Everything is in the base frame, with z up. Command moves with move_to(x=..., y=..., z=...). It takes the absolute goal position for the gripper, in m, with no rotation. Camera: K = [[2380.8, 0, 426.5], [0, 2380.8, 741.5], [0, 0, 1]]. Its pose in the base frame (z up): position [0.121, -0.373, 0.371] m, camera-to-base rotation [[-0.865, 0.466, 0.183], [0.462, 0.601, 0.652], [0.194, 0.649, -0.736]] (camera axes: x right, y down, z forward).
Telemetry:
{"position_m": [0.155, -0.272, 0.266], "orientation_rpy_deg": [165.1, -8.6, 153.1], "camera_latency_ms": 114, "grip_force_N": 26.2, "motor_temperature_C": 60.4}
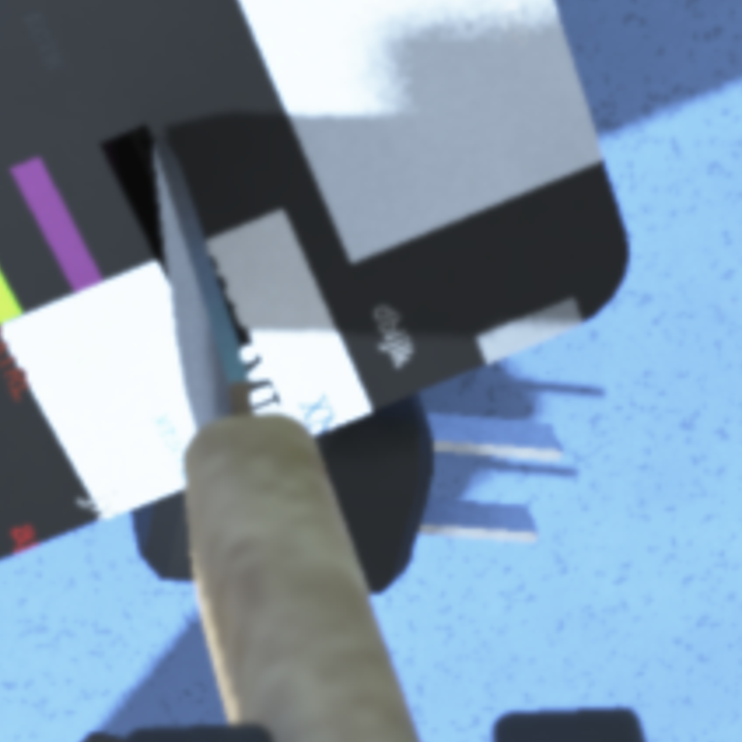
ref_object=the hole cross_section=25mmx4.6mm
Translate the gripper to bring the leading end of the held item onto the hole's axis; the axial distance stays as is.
move_to(x=0.155, y=-0.269, z=0.266)
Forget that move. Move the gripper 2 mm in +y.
move_to(x=0.155, y=-0.270, z=0.266)
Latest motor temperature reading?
60.4 C
